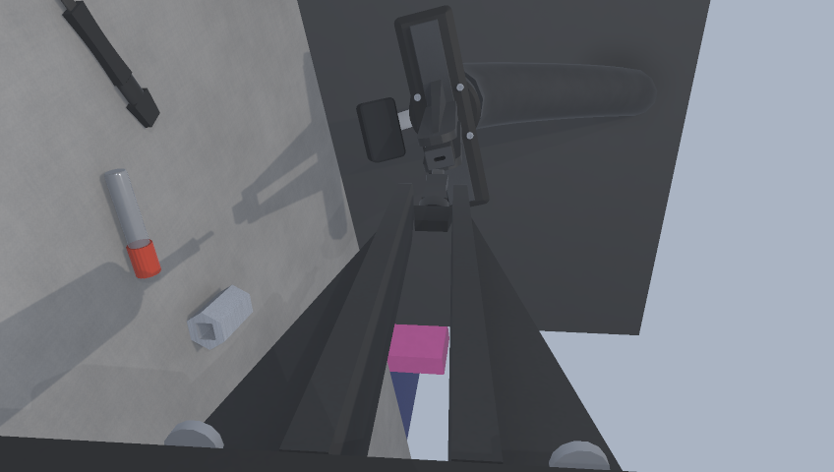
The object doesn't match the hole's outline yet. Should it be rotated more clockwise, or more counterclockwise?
It should be rotated more counterclockwise.
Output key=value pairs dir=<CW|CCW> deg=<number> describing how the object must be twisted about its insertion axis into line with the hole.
dir=CCW deg=14
